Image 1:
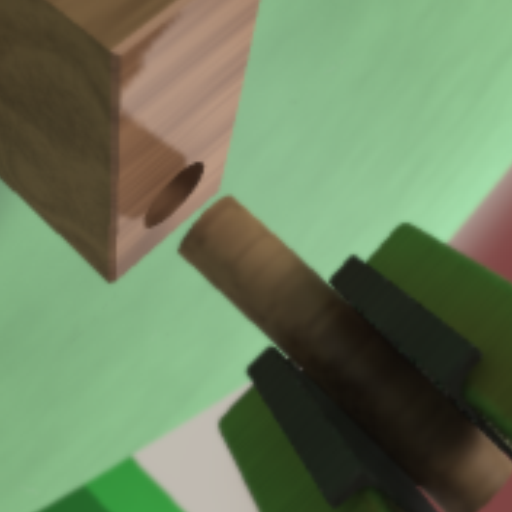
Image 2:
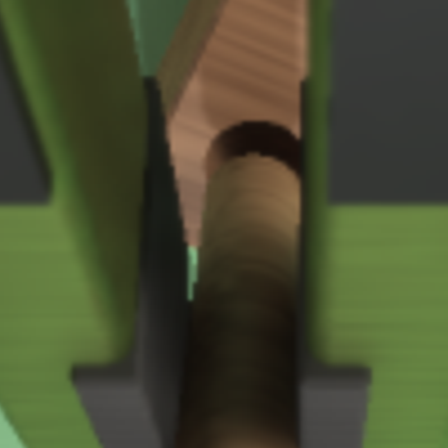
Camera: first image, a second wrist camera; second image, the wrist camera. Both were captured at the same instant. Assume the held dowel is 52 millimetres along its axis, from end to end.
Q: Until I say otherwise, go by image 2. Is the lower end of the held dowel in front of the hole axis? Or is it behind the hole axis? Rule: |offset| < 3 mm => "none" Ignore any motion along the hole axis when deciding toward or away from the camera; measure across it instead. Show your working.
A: Image 2: tip at (254, 198), hole at (257, 167)
Image 1: tip at (205, 224), hole at (174, 195)
Let g be the gap along the axis, d the offset away from image 2's camera, and s the offset to the right in image 2
s ≈ -0.1 mm
In image 2 it looks 3.4 mm out along the axis: 0.5 g + 0.87 d = 3.4
In image 1 it looks 5.8 mm out along the axis: 0.96 g + 0.28 d + 0.01 s = 5.8
Solving: g = 5.9 mm, d = 0.5 mm
So: none

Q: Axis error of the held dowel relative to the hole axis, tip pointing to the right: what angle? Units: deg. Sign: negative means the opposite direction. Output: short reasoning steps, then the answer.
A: Tip at (254, 198)
30 mm back along its center line: (242, 368)
If it were straight, that would be at (242, 368)
The difference has a component of 0.0 px to the left
At about 10.91 px/mm, that's 0.0 / 10.91 = 0.0 mm
Its tail end leans asin(0.0 / 30) = 0° that way
So: 0
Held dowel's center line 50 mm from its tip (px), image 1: (474, 483)
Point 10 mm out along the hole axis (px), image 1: (227, 243)
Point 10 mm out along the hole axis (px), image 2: (254, 214)
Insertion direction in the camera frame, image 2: [-0.01, -0.61, 0.79]
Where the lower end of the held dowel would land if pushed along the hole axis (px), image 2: (256, 170)
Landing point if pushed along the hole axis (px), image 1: (174, 196)

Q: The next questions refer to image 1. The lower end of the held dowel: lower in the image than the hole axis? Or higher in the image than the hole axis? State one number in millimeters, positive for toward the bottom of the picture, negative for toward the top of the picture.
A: 0.1
